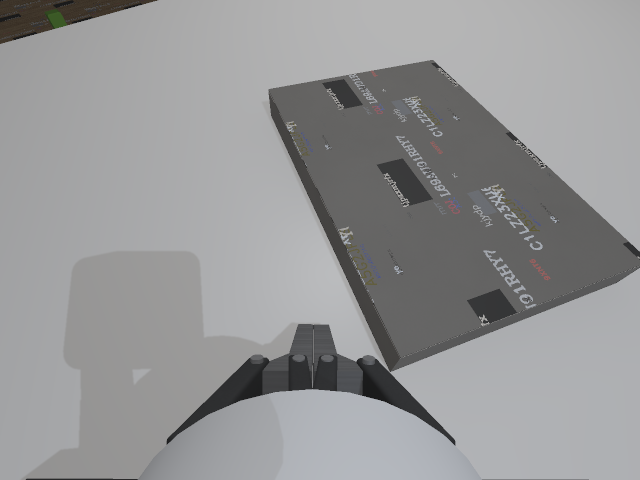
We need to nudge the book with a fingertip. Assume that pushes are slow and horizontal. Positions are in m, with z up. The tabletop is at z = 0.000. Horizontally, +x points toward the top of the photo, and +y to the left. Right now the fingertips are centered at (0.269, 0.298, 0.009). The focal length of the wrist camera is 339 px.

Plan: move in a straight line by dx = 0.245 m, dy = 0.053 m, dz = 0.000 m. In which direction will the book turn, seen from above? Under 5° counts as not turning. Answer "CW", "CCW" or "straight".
straight

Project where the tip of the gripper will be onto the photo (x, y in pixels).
(257, 67)
